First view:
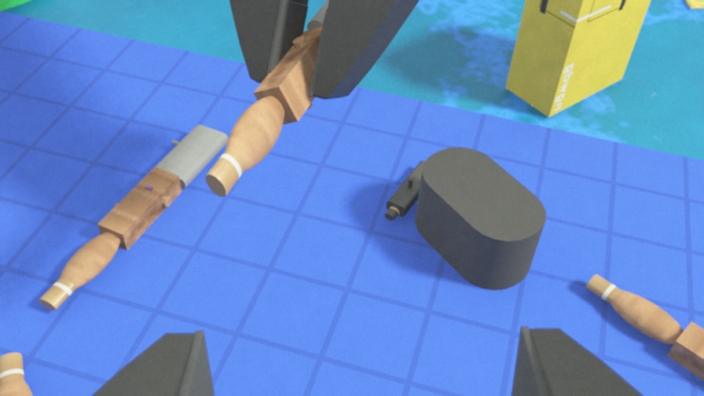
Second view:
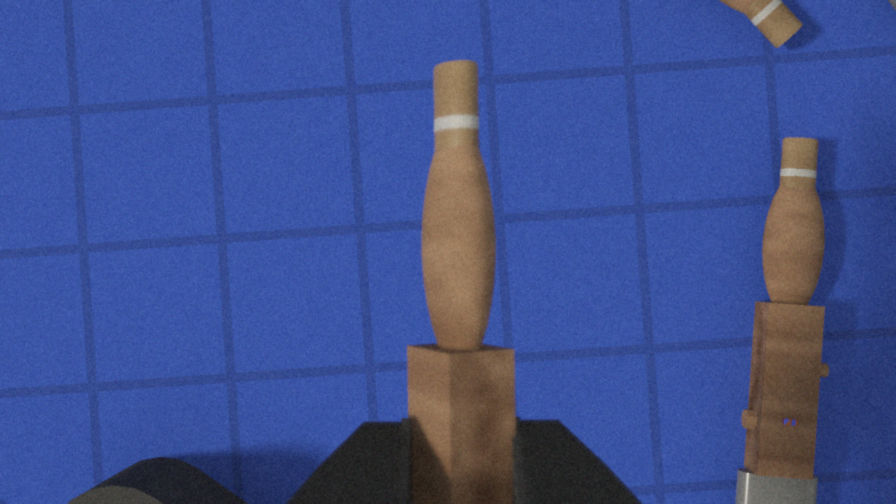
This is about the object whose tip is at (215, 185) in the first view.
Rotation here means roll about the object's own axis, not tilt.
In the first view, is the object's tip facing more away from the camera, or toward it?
toward

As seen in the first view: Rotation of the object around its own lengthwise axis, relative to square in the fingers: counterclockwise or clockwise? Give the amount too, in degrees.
counterclockwise, 28.4 degrees

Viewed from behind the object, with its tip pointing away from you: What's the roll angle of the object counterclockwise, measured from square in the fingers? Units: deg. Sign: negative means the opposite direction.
-28.4

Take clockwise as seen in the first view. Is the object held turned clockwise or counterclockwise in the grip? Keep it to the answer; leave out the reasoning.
counterclockwise
